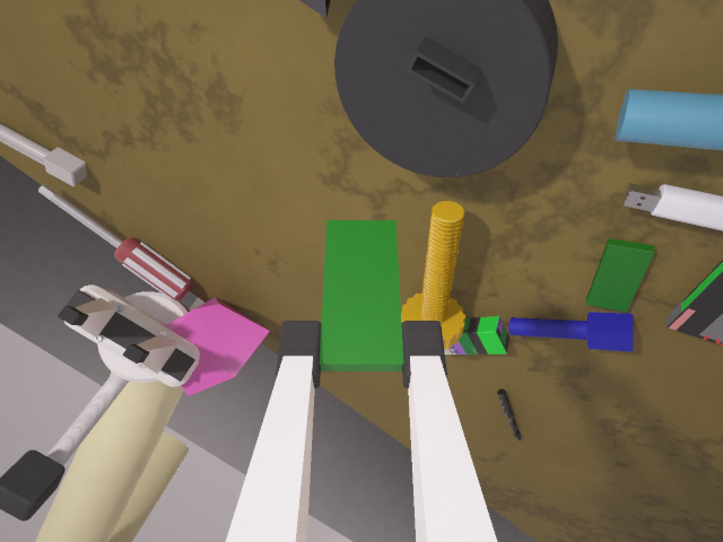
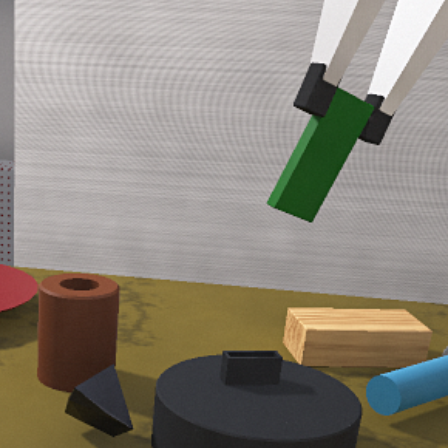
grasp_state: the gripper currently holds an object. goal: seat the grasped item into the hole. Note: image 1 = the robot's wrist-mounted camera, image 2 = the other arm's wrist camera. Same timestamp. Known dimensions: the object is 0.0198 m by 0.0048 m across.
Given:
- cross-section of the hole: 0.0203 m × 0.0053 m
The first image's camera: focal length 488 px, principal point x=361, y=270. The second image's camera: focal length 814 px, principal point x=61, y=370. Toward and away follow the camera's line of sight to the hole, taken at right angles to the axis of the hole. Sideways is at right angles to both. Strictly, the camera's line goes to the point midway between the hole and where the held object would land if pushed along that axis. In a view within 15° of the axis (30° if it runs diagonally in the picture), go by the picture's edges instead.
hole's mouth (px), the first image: x=440, y=77
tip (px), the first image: x=361, y=224
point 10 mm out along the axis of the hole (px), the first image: x=432, y=91
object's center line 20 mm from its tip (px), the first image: x=361, y=282
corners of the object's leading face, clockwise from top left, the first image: x=326, y=219, x=396, y=219, x=395, y=230, x=327, y=230
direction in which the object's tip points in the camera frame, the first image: [0.00, -0.83, 0.56]
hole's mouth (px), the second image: x=252, y=354
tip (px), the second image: x=289, y=213
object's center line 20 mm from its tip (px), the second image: x=316, y=161
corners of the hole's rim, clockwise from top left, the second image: x=226, y=352, x=274, y=351, x=278, y=356, x=230, y=357
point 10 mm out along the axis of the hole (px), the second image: x=255, y=331
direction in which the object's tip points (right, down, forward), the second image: [-0.39, 0.85, 0.34]
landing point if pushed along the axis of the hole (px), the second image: x=267, y=371
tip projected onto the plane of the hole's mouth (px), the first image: x=419, y=117
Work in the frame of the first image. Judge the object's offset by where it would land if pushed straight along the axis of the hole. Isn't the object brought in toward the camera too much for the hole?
No
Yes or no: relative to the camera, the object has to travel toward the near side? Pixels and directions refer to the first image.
Yes
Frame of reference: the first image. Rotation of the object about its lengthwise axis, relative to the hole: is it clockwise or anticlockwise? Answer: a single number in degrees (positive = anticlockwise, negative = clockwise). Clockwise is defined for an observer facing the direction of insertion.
+19
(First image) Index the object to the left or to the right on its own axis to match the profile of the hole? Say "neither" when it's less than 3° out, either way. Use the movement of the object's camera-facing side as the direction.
right
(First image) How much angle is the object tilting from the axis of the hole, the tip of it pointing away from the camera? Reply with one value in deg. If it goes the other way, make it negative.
0
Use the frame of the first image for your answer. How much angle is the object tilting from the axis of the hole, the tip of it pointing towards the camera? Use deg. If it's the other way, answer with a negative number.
0
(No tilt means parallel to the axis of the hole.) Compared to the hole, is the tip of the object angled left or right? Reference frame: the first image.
Left.
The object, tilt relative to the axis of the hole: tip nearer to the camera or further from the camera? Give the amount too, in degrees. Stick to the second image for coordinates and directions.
8° nearer
